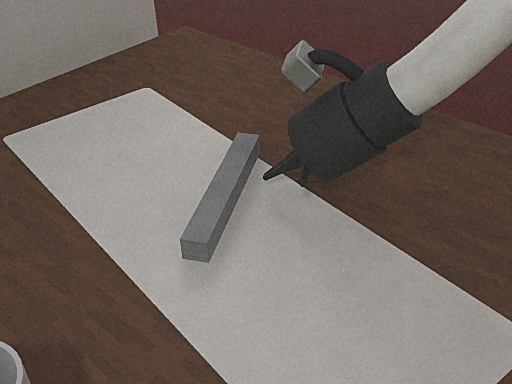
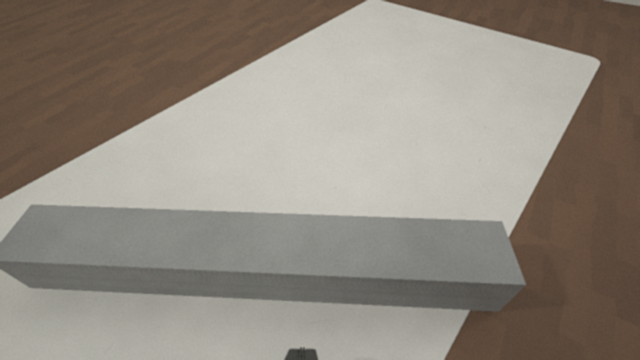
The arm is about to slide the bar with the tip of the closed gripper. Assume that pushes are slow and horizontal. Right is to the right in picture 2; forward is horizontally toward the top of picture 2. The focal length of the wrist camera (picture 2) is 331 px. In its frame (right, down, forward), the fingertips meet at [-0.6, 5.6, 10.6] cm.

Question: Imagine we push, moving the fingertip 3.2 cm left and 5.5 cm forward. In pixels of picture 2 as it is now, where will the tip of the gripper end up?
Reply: [232, 215]

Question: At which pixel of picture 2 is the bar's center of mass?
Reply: [256, 255]

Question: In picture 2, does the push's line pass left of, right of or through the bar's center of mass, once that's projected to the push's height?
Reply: Through it

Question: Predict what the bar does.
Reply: It slides along with almost no turn.
